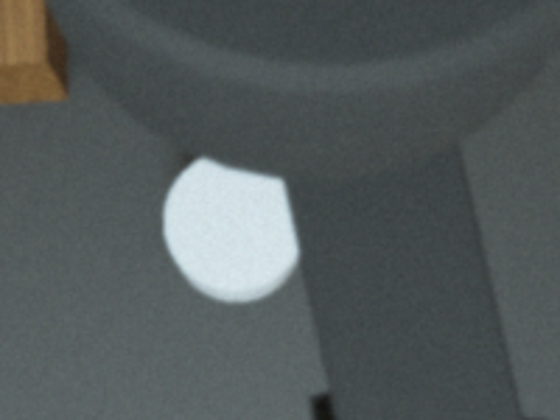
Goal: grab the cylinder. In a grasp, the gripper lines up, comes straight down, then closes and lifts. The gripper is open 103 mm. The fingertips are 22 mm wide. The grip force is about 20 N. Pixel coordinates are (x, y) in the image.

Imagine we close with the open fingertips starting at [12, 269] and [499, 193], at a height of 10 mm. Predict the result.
It's held firmly, and lifts cleanly.
